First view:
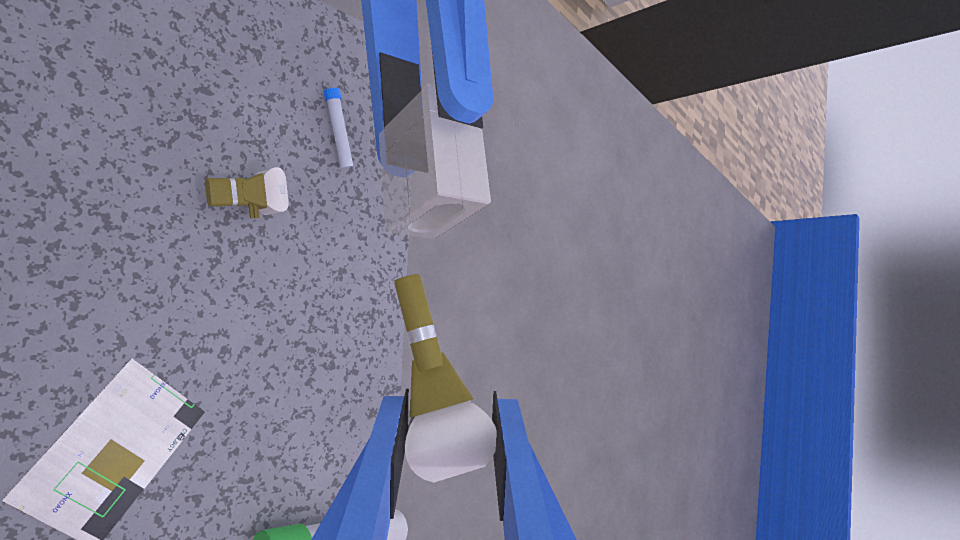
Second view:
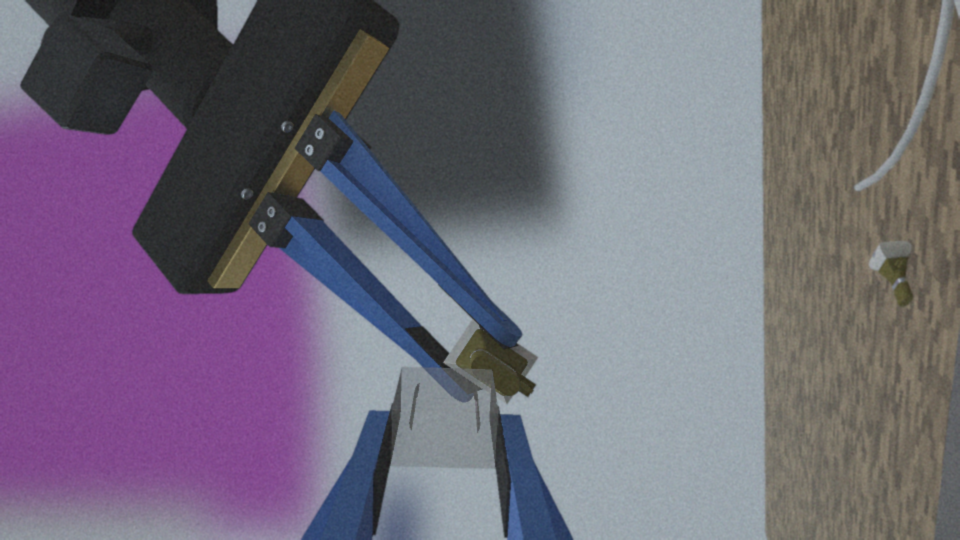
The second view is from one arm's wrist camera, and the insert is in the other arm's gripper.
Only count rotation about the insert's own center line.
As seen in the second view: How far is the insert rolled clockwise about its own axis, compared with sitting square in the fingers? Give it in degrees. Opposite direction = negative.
-3
